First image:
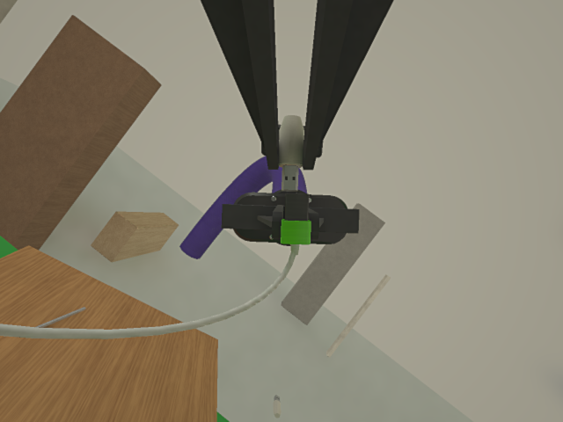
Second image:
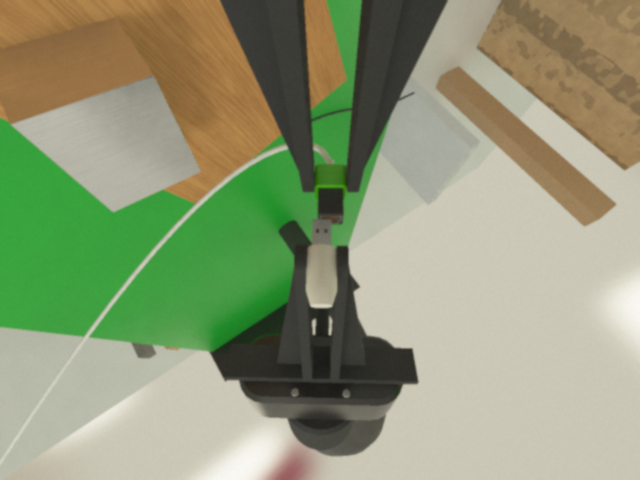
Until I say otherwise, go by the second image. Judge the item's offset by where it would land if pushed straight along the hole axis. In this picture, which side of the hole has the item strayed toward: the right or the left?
It has strayed toward the left.
